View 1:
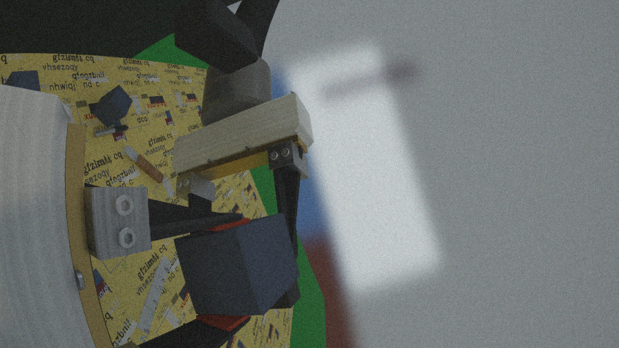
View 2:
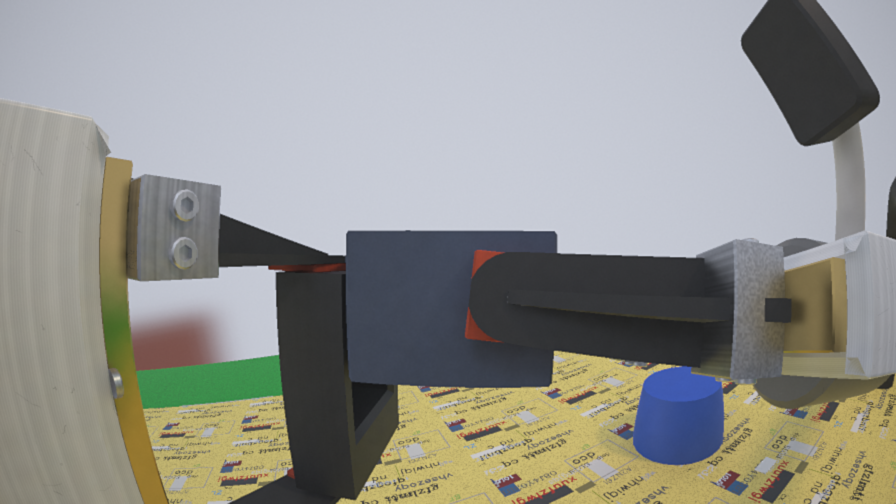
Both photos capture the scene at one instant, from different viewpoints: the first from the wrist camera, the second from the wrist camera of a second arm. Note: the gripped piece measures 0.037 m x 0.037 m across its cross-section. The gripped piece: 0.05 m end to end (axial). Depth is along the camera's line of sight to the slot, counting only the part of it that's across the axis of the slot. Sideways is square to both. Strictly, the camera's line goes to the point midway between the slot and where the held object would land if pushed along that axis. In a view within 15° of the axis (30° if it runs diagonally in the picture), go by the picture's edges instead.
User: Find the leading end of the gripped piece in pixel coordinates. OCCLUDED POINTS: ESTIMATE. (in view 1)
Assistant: [263, 249]
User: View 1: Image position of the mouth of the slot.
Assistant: [240, 268]
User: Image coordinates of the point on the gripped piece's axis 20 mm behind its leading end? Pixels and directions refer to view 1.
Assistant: [246, 258]
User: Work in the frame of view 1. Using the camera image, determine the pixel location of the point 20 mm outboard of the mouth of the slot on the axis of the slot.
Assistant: [222, 277]
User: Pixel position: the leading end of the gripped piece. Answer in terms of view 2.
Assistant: [366, 298]
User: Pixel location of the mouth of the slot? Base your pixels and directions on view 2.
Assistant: [375, 354]
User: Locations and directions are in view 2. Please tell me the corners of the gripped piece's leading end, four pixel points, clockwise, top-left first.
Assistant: [345, 234], [381, 237], [382, 342], [349, 376]
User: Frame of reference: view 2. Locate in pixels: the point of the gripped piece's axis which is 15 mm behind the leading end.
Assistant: [418, 299]
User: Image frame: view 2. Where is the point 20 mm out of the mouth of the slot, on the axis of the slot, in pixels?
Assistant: [437, 357]
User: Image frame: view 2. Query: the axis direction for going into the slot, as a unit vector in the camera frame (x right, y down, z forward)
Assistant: [-0.99, 0.00, 0.11]
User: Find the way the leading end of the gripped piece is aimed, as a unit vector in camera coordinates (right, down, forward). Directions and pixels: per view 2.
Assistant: [-1.00, -0.01, 0.07]
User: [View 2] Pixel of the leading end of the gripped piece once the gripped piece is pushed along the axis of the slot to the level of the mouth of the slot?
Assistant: [363, 297]
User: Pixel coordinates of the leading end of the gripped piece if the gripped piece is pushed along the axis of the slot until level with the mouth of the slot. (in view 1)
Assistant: [264, 248]
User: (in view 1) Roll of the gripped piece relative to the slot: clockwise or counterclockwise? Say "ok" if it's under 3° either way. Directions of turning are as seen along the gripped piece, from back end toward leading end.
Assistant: ok
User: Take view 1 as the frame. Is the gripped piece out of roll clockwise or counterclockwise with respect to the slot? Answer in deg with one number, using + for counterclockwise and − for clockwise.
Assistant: 1
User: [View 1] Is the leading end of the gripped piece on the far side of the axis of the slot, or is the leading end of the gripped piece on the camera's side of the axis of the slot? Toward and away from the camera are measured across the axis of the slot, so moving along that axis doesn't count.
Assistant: camera's side
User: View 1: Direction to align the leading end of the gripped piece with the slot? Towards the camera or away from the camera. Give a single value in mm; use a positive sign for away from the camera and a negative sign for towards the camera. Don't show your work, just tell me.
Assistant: 21.6
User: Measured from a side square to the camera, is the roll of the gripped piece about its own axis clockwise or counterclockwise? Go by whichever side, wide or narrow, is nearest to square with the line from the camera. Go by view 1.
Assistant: clockwise
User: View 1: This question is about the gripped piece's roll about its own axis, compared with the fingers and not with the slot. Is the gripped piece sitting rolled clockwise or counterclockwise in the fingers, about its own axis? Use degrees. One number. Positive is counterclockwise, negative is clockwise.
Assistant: 12
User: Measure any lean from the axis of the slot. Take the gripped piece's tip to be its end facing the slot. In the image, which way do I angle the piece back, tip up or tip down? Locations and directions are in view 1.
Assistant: Tip down
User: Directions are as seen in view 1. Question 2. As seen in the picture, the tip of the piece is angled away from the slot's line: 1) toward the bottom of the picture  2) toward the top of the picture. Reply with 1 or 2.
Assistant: 2
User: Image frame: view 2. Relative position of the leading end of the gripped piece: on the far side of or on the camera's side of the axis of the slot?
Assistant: camera's side
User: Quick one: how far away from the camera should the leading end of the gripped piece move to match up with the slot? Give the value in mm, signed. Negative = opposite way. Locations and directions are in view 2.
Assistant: 14.2
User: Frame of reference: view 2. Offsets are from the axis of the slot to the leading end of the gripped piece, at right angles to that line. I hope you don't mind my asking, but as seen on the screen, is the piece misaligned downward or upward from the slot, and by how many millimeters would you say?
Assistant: Upward, 16.9 mm
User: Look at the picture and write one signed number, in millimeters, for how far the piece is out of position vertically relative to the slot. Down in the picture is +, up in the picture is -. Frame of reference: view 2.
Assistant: -16.9 mm
